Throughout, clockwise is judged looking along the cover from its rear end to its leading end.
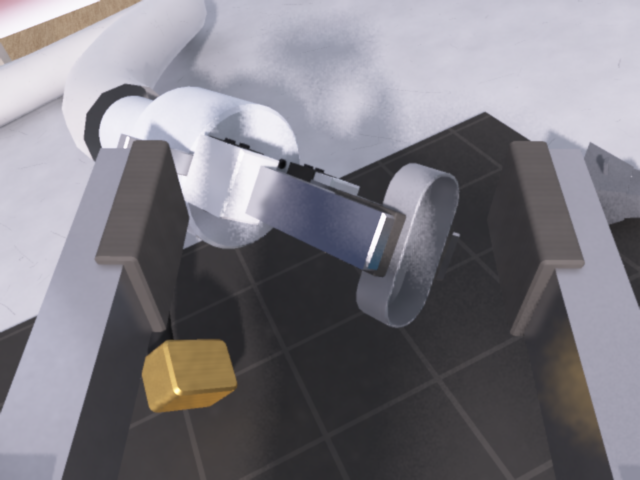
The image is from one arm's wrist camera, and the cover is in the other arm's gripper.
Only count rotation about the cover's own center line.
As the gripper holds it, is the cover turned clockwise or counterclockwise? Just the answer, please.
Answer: Clockwise
